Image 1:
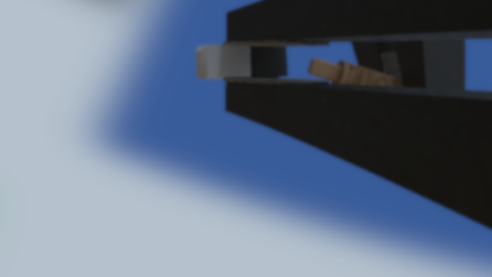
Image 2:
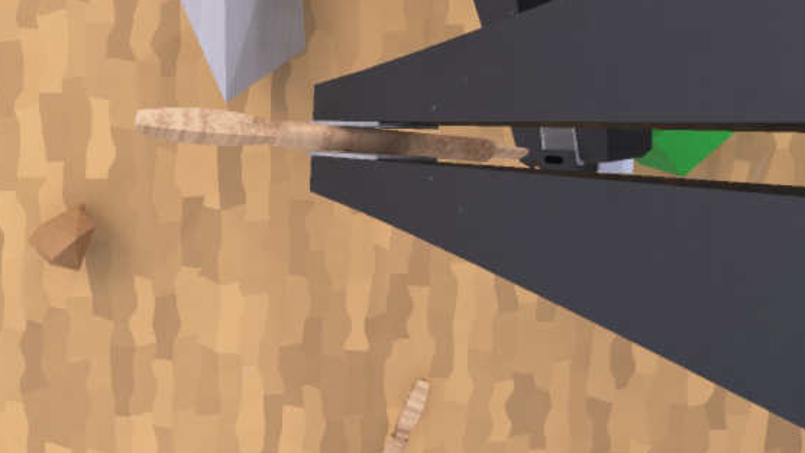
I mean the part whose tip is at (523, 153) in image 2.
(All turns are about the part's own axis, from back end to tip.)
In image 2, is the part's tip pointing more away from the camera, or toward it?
Away
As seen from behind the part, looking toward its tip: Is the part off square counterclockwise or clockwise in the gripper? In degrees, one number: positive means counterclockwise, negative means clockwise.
20
